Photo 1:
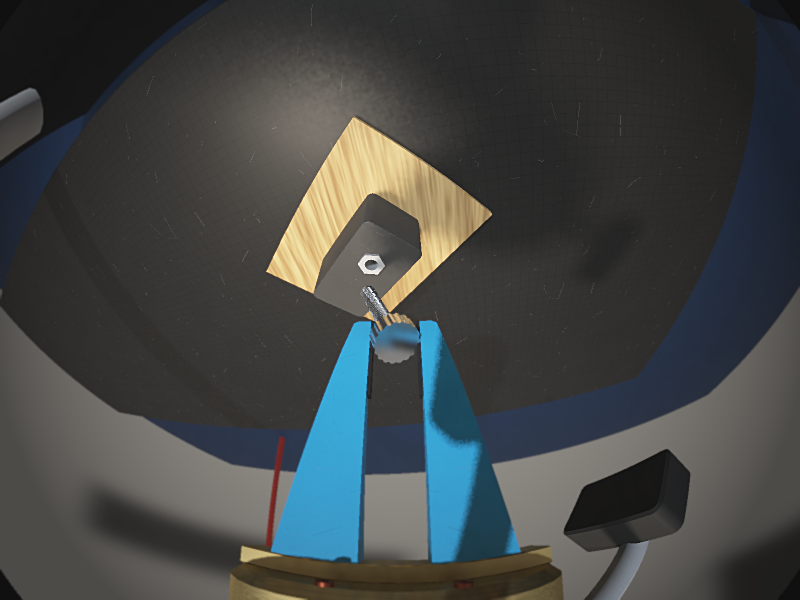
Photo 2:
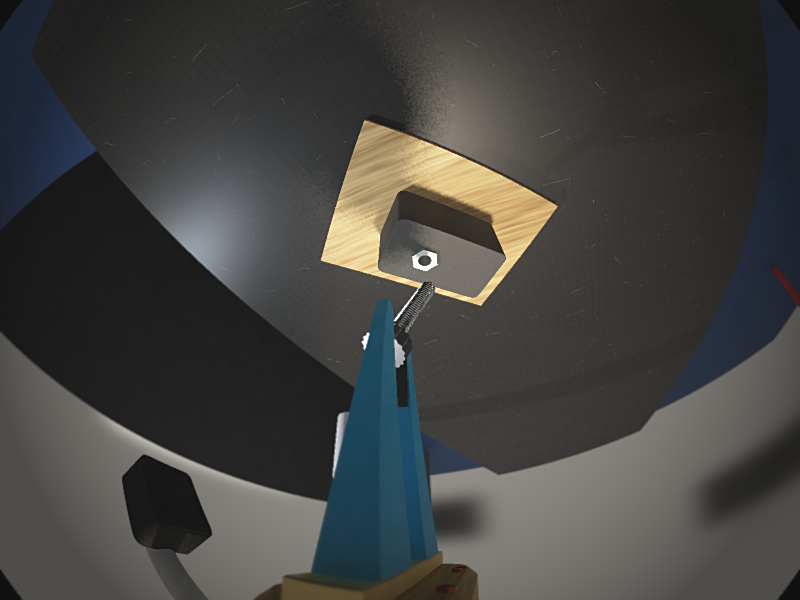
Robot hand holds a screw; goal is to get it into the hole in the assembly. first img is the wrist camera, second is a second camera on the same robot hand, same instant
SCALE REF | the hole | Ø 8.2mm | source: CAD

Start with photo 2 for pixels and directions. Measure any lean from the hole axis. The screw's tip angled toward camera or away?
away
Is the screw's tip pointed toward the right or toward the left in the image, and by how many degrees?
Toward the right, 22.6°
